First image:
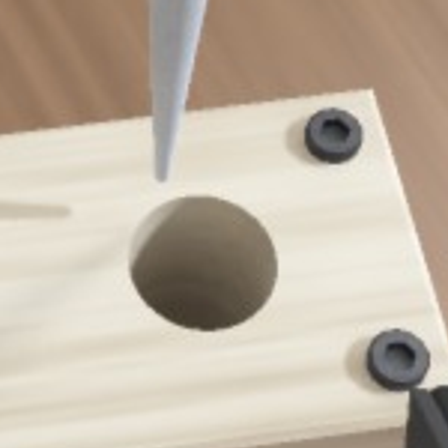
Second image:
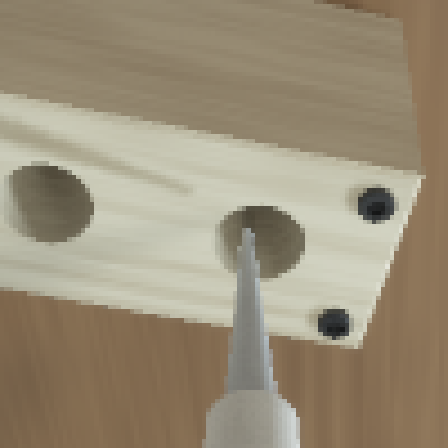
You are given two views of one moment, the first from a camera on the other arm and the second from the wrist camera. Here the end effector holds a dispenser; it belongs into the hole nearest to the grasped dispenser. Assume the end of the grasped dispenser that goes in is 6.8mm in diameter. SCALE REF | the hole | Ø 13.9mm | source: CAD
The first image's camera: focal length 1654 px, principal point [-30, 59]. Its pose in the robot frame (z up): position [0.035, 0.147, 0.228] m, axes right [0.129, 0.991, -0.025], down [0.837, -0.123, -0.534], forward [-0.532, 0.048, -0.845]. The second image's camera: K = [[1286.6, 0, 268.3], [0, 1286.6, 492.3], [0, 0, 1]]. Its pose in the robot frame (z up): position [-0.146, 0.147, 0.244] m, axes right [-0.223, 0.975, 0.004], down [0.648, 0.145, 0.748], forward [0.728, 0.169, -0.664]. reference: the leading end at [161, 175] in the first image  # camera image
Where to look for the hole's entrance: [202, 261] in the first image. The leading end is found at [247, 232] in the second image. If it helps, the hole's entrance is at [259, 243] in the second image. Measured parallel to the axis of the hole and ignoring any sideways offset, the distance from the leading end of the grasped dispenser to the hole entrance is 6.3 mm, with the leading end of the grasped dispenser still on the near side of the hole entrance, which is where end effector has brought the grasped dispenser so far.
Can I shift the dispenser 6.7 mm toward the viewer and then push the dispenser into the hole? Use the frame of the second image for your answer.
Not yet. That move goes the wrong way. Tilt the dispenser's rear end 5.9° away from the viewer, pivoting on its leading end. Shift the dispenser 6.7 mm away from the viewer. Then guide it straight in.
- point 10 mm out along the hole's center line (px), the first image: [213, 212]
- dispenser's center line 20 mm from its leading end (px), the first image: [173, 39]
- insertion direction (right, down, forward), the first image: [0.03, 0.53, 0.85]
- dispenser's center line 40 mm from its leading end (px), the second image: [251, 407]
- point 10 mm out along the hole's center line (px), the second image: [259, 286]
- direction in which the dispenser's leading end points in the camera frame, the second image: [-0.02, -0.67, 0.74]
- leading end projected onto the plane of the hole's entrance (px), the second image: [247, 206]
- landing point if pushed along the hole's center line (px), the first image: [156, 207]
